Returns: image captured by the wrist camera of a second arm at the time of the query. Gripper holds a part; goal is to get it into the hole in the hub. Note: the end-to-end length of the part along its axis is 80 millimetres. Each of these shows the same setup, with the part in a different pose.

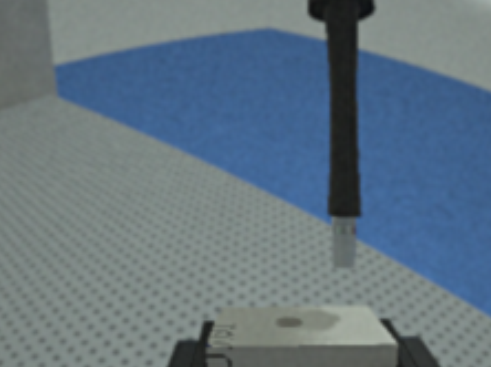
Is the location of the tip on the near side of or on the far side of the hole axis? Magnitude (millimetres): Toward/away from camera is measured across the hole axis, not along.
Far side, 3.8 mm
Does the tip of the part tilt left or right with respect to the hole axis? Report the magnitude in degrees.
0.0°
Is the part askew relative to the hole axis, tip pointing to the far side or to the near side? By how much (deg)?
0.0°
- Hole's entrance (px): x=288, y=322
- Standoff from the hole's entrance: 8.9 mm

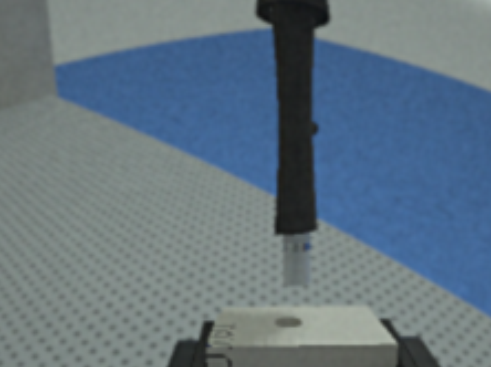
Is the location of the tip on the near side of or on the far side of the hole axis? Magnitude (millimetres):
Near side, 0.3 mm
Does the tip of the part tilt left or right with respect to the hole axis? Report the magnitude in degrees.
0.0°
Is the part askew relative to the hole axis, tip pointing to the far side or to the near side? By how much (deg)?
0.0°
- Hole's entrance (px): x=288, y=322
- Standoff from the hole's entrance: 6.5 mm

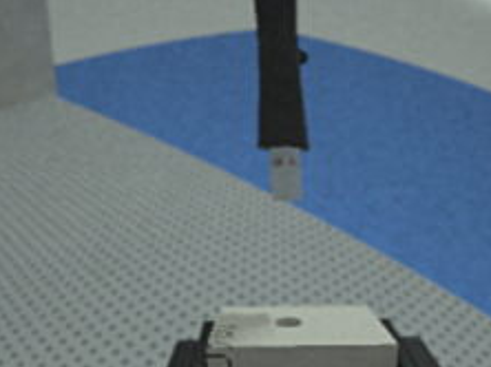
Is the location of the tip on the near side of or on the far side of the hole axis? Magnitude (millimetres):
Far side, 1.6 mm
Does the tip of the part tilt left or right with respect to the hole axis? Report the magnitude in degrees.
Right, 2.2°
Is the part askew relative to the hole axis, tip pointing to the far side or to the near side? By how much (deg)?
Near side, 1.8°
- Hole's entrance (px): x=288, y=322
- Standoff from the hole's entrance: 19.7 mm

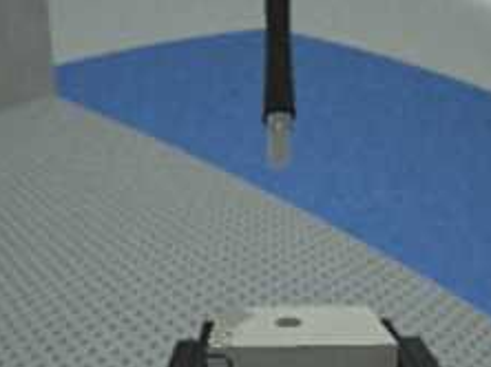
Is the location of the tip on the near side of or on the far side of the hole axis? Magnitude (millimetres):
Far side, 6.5 mm
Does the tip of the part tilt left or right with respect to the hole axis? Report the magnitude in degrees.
Left, 0.2°
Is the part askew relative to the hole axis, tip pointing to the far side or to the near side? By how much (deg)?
Near side, 9.6°
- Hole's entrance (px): x=288, y=322
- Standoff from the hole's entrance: 25.7 mm

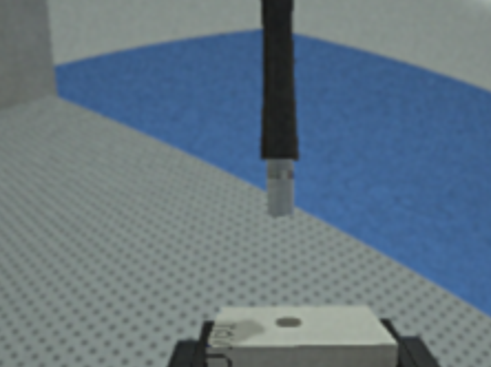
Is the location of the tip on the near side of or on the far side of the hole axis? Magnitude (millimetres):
Near side, 3.3 mm
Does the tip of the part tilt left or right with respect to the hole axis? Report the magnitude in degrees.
0.0°
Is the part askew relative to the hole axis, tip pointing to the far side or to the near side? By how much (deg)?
0.0°
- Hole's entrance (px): x=288, y=322
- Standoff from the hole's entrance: 17.7 mm

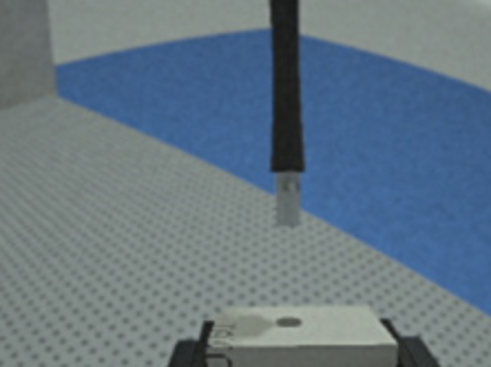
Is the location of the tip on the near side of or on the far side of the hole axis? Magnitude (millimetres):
0.0 mm
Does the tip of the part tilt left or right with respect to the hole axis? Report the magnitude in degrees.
0.0°
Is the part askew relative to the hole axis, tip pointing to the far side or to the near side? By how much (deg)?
0.0°
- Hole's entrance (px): x=288, y=322
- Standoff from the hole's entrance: 15.9 mm

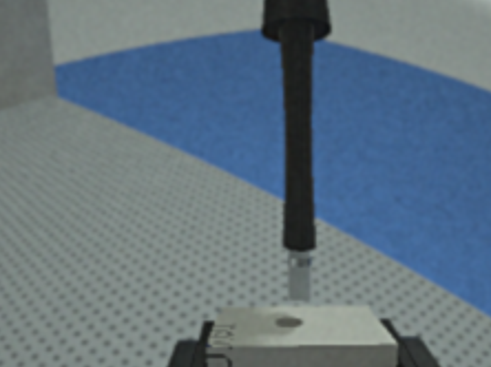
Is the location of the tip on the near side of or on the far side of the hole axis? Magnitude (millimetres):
Far side, 0.6 mm
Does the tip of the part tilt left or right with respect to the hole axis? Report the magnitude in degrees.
0.0°
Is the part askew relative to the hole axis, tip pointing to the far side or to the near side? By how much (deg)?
0.0°
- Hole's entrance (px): x=288, y=322
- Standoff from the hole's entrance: 4.0 mm
